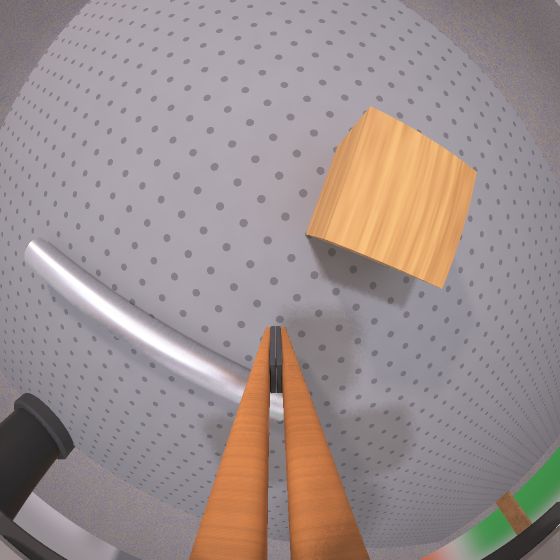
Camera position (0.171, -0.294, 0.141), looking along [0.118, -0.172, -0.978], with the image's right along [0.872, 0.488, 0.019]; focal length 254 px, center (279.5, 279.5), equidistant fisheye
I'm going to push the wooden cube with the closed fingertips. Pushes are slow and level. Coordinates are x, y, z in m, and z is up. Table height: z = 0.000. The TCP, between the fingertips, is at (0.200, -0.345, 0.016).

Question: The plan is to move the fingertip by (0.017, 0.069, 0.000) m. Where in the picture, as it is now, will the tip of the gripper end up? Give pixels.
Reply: (369, 242)

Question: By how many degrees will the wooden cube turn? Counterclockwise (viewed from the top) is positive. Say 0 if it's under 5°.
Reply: 13
